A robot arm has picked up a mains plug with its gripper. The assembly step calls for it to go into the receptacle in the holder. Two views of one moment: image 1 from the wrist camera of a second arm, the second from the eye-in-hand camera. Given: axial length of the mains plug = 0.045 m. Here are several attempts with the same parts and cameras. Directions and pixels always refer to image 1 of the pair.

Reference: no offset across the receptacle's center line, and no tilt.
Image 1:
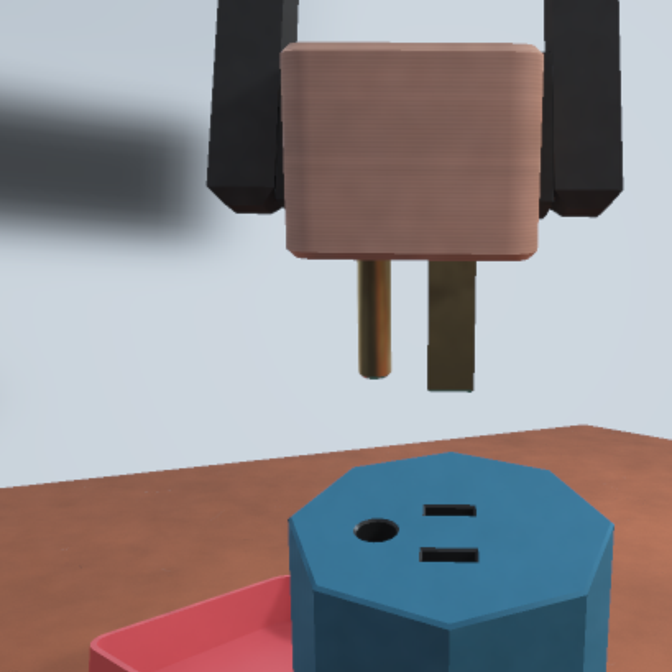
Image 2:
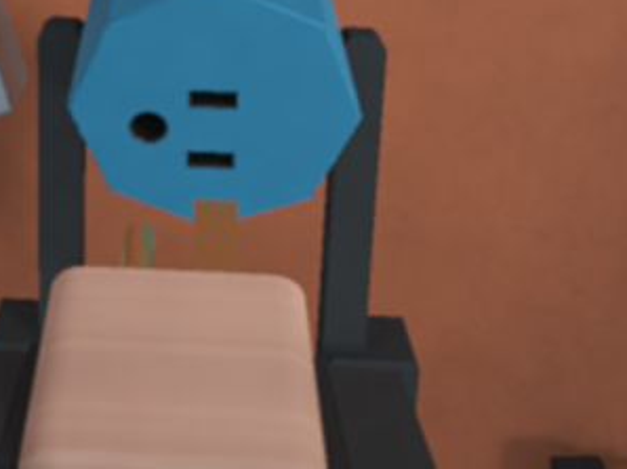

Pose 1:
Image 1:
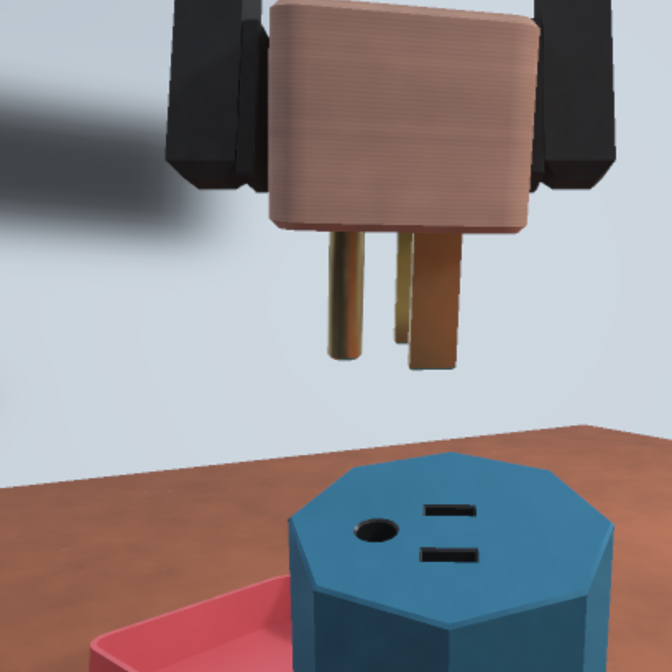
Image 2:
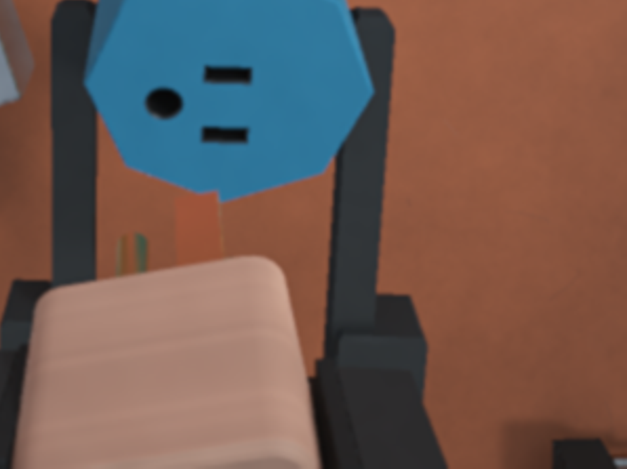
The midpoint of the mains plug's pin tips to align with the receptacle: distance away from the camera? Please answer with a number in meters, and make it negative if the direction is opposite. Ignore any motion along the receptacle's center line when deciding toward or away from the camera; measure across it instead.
0.0024
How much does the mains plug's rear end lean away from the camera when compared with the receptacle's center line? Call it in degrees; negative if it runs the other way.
0.3
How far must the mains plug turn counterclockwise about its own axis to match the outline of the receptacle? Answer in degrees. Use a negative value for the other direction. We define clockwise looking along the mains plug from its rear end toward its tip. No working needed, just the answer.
-13.1
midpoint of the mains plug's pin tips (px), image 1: (386, 356)
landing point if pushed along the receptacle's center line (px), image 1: (388, 540)
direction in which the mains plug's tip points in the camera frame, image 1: [-0.04, 0.98, 0.18]

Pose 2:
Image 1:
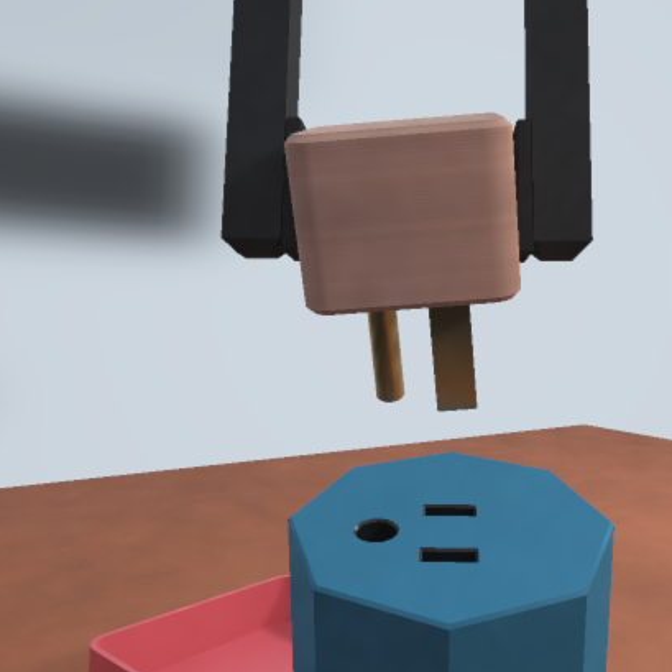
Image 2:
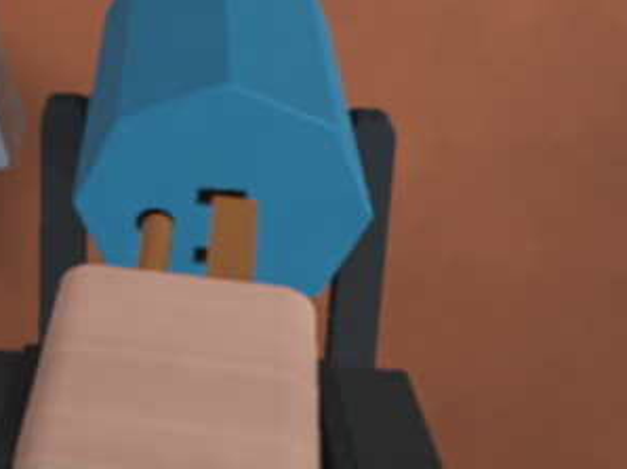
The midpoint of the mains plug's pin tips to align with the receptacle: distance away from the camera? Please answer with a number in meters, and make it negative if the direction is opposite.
-0.0148
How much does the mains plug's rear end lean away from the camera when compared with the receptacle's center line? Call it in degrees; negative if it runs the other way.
-3.8
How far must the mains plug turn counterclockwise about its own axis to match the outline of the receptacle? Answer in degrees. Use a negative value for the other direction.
-0.8
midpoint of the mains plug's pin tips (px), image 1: (426, 395)
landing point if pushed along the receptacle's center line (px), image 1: (425, 484)
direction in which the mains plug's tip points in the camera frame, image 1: [0.08, 0.96, 0.25]

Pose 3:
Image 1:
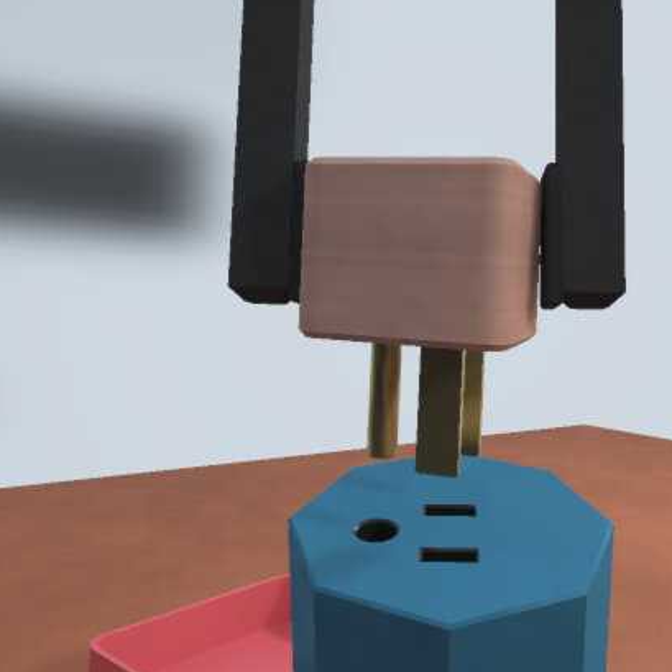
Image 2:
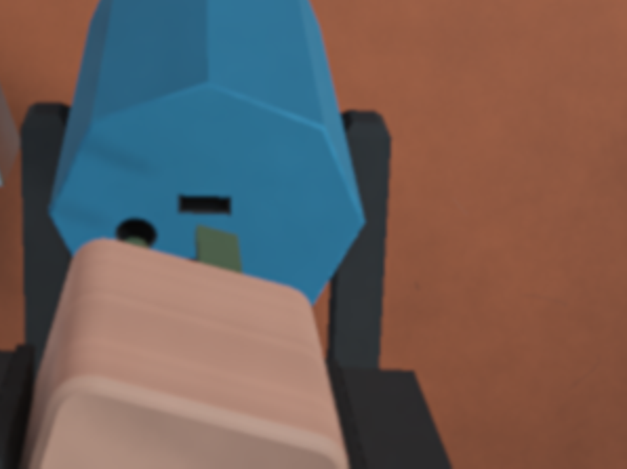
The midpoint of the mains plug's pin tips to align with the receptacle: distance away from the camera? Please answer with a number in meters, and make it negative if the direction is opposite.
-0.0040
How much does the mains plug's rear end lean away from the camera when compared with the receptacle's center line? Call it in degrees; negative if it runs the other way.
9.9
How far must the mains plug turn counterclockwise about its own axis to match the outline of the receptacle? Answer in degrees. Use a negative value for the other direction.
15.8
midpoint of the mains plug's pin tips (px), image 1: (417, 460)
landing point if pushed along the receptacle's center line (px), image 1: (417, 517)
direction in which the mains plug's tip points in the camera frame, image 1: [-0.05, 1.00, 0.01]

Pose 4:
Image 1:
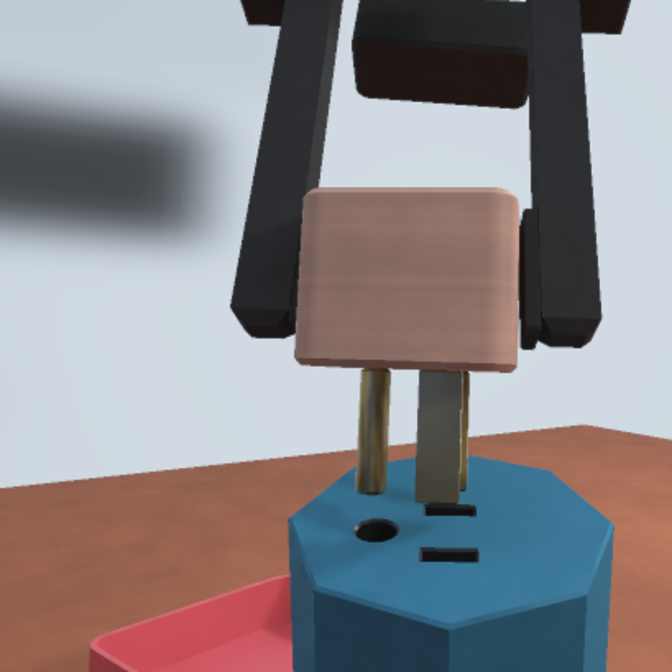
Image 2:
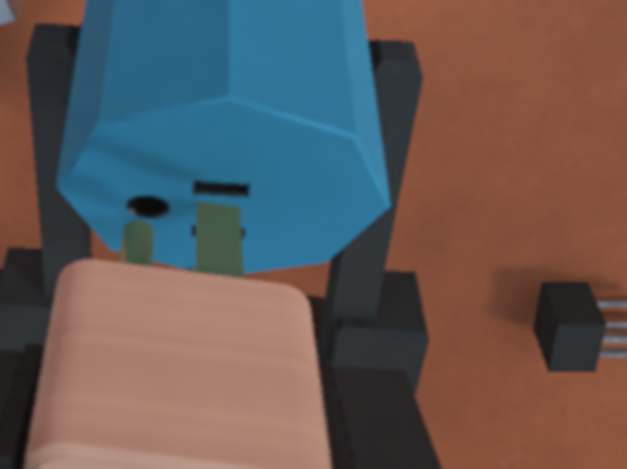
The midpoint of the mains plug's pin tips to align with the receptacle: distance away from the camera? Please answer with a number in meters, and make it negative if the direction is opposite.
-0.0016
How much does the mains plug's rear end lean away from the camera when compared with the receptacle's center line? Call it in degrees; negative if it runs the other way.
18.3
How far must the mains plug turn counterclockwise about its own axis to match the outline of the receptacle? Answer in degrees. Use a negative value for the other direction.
6.1
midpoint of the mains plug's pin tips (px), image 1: (408, 495)
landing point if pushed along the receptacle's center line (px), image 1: (408, 525)
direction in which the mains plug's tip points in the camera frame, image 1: [-0.03, 0.99, -0.14]

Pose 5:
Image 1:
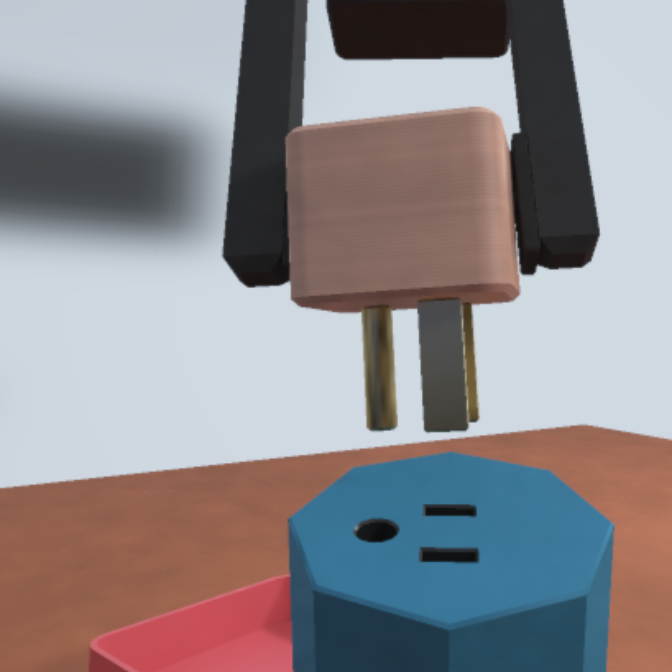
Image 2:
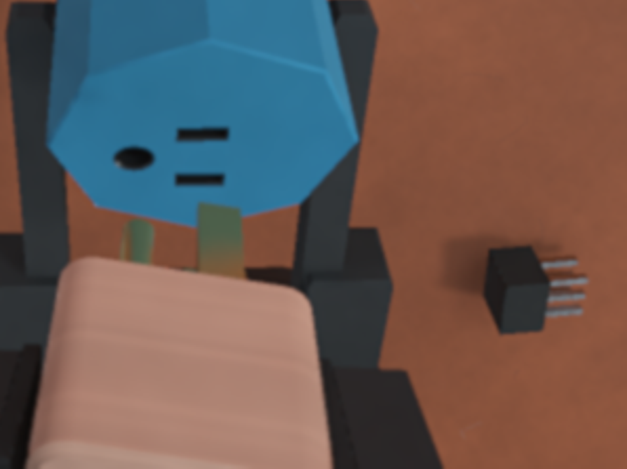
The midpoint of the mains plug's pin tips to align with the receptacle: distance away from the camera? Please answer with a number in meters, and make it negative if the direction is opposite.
-0.0031
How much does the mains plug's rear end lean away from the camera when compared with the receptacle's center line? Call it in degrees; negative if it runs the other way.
16.9
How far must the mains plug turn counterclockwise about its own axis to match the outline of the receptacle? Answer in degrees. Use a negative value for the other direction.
8.0
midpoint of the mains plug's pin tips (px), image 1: (420, 428)
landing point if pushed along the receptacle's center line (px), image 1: (419, 519)
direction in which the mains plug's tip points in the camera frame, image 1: [0.06, 0.99, -0.11]
